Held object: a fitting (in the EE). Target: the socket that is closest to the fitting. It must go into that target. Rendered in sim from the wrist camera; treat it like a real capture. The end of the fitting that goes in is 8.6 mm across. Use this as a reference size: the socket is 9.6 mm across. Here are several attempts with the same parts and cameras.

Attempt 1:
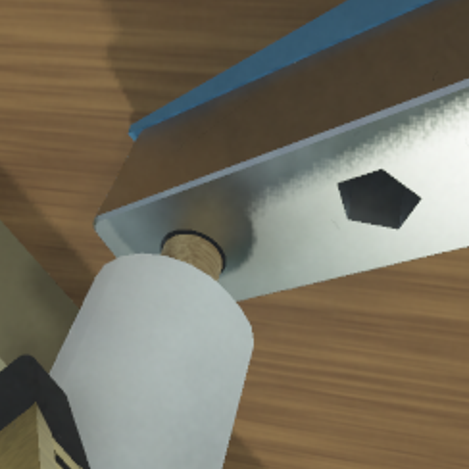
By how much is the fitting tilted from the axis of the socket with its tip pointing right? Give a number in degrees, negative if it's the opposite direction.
0

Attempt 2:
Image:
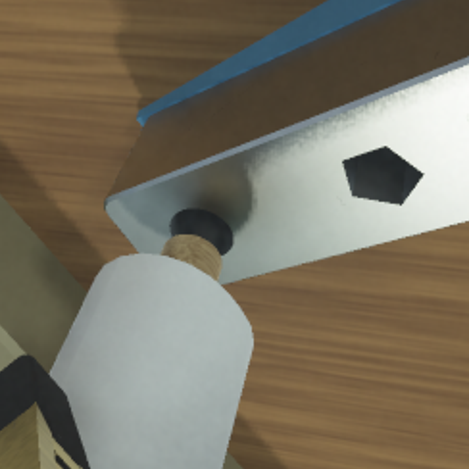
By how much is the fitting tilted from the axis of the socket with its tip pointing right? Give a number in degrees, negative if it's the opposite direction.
0

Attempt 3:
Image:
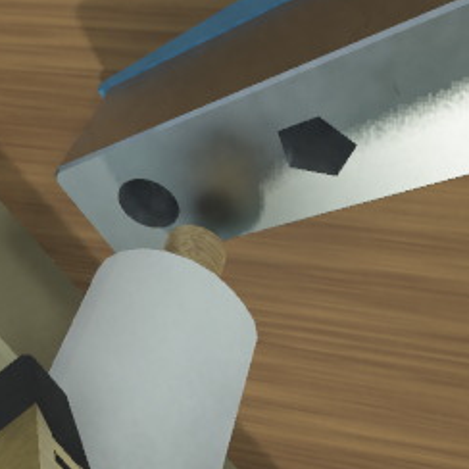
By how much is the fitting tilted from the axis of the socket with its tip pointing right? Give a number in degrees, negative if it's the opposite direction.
-2

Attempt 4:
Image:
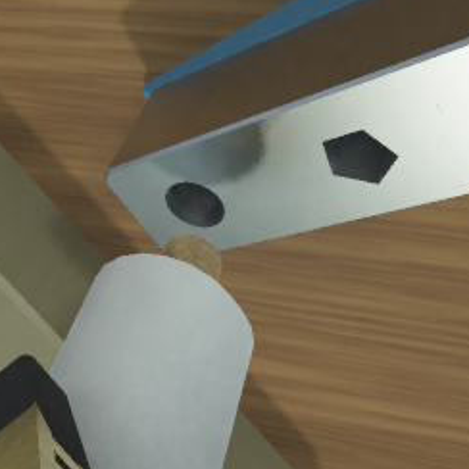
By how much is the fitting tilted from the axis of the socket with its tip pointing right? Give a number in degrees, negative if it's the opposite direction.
-2

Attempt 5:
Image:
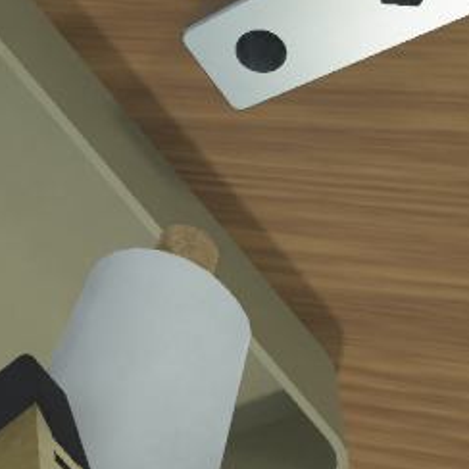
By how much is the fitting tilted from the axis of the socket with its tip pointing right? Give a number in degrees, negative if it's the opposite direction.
-1

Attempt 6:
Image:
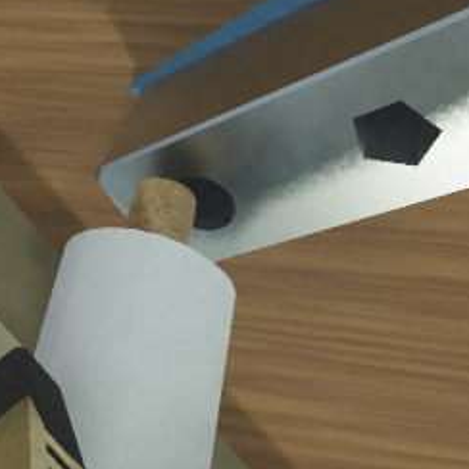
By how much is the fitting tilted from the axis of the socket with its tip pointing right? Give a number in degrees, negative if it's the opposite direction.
-9

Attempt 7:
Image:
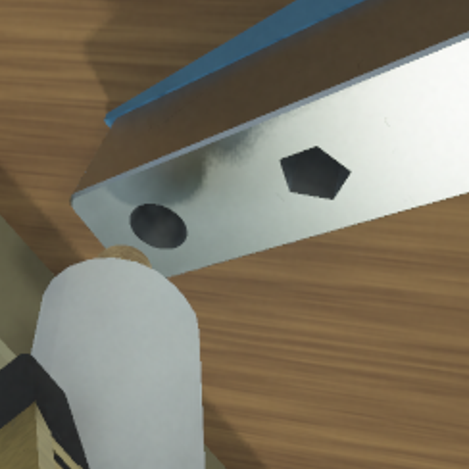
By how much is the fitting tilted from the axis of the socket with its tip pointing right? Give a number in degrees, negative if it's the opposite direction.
-12

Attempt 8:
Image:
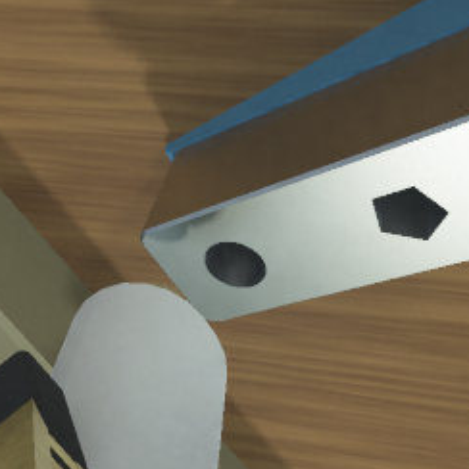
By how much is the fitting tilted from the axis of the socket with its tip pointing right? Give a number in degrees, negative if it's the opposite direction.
-4
